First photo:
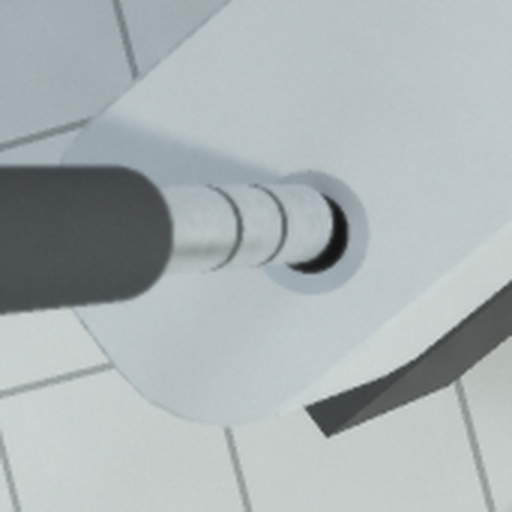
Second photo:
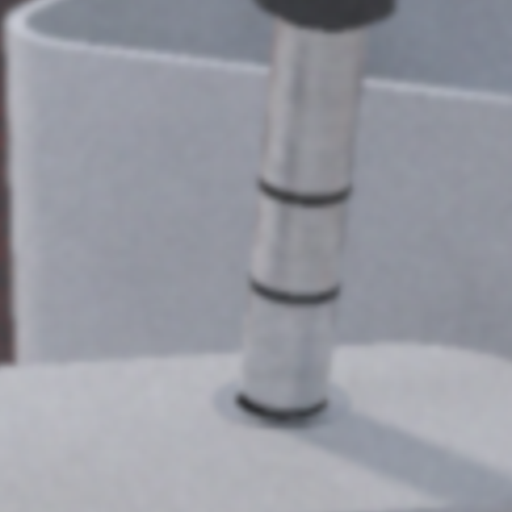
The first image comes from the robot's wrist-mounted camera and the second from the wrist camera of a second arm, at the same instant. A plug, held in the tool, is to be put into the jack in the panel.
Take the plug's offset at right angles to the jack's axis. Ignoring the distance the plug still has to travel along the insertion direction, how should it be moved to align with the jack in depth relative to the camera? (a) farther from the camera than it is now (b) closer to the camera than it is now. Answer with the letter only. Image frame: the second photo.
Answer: a
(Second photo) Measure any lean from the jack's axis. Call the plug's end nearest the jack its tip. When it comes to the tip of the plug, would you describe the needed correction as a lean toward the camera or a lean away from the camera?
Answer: Toward
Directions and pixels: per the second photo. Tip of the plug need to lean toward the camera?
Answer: Yes
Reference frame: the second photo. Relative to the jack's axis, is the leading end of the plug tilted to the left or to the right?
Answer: Left
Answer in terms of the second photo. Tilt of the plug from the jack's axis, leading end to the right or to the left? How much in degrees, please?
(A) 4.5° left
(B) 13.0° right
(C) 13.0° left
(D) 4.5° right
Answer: A
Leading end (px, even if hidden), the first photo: x=301, y=222
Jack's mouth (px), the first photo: x=309, y=232
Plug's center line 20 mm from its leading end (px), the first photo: x=182, y=229
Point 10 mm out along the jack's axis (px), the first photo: x=266, y=240
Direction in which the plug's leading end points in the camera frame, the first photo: [0.36, 0.01, 0.93]
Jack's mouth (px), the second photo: x=281, y=401
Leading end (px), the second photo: x=283, y=399
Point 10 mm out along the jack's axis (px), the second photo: x=283, y=272
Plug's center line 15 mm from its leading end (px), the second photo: x=302, y=208
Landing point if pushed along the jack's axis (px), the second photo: x=283, y=406
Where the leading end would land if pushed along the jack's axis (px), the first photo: x=303, y=222
